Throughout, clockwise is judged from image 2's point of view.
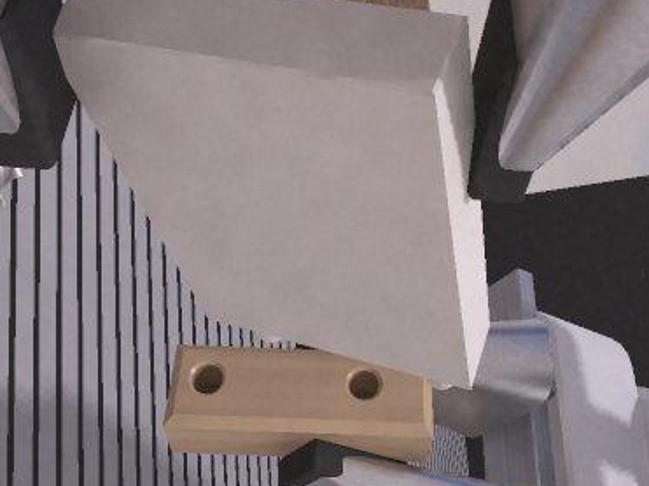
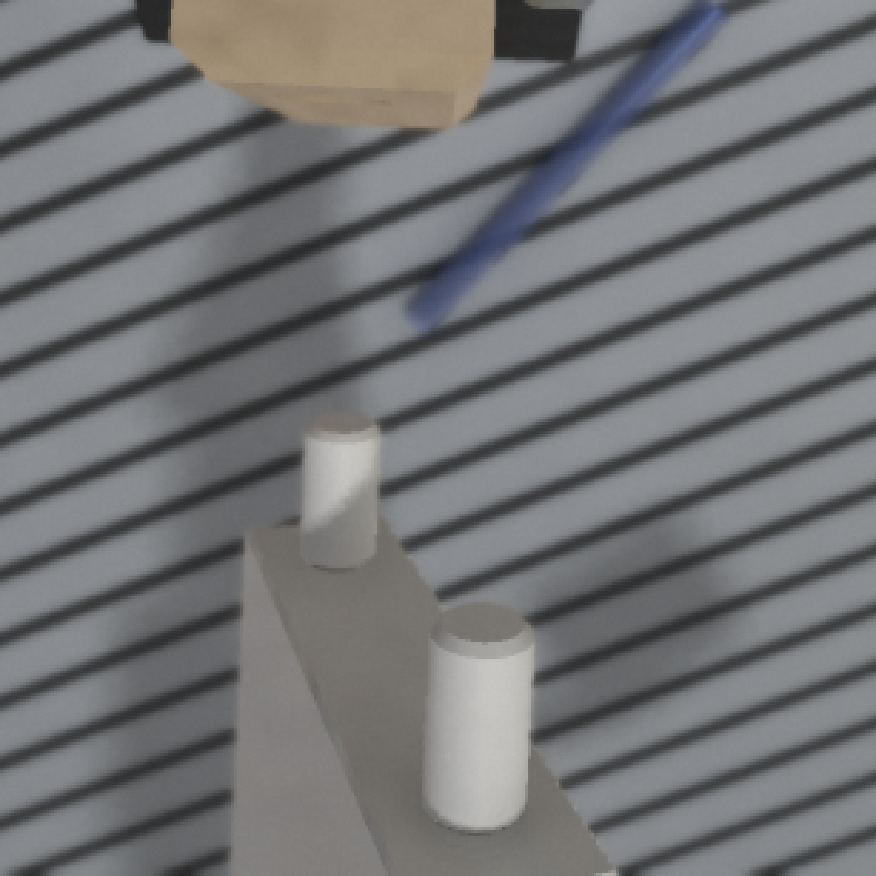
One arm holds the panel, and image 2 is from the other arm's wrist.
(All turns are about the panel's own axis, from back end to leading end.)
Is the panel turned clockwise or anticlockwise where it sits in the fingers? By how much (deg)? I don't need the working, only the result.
anticlockwise, 18°
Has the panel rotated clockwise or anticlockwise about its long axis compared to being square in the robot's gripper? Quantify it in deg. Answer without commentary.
anticlockwise, 18°
